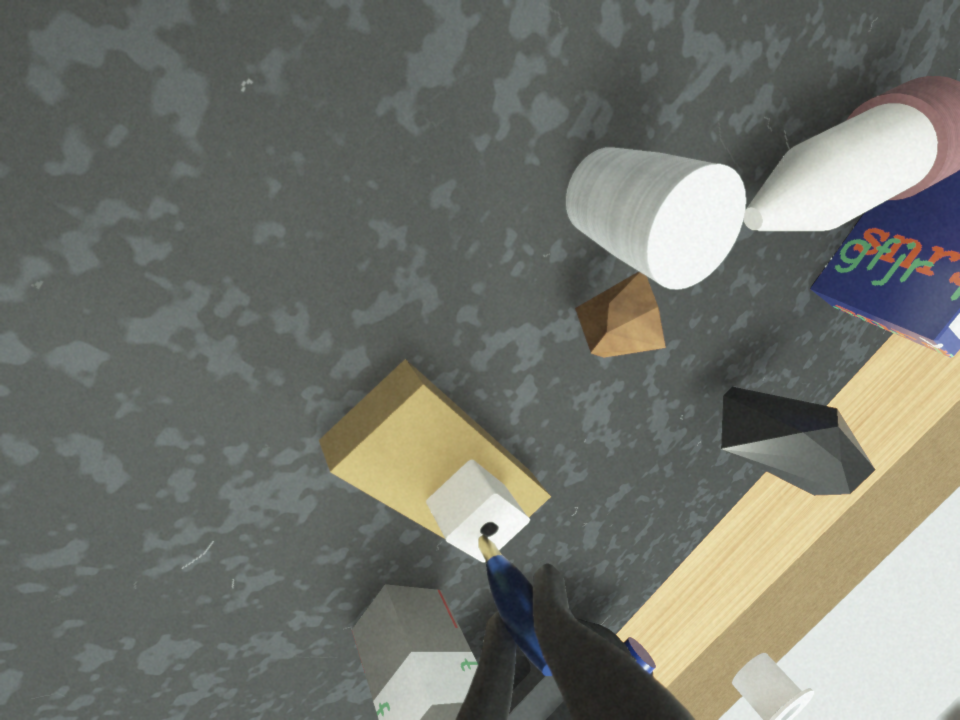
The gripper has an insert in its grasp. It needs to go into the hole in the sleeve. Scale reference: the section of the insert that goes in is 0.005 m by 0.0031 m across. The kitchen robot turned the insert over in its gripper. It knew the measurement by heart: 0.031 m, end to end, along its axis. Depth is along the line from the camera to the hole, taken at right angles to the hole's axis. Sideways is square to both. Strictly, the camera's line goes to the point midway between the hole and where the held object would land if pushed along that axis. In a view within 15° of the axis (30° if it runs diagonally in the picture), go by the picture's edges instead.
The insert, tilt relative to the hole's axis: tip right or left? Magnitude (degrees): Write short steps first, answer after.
Tip at [483, 538]
20 mm back along its center line: [524, 613]
If it were straight, that would be at [528, 614]
The difference has a component of 3.6 px left
At about 5.23 px/mm, that's 3.6 / 5.23 = 0.7 mm
Its tail end leans asin(0.7 / 20) = 2° that way, so its tip points right
=> 2° right
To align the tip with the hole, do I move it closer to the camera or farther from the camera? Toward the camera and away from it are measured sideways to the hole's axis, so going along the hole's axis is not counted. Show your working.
Tip at [483, 538], hole at [489, 529]
Gap along the axis ≈ 0.2 mm
Pushed straight in, it lands at [482, 538]
Its miss has a component of 3.2 px farther from the camera
Scale that way ≈ 2.61 px/mm
Offset = 3.2 / 2.61 = 1.2 mm
=> Closer
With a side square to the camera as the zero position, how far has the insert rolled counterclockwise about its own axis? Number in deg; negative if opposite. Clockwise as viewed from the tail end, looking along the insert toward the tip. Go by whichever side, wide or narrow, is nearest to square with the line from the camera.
19
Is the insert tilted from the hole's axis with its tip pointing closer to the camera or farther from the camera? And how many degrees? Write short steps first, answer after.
If it were straight, the insert would be seen about 56° from end-on
It's seen about 53° from end-on
Its tail end leans 56 - 53 = 3° closer to the camera, so its tip points farther from the camera
=> 3° farther
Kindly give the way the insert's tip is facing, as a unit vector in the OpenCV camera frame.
[-0.40, -0.46, 0.79]
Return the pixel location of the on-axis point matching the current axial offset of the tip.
[490, 530]
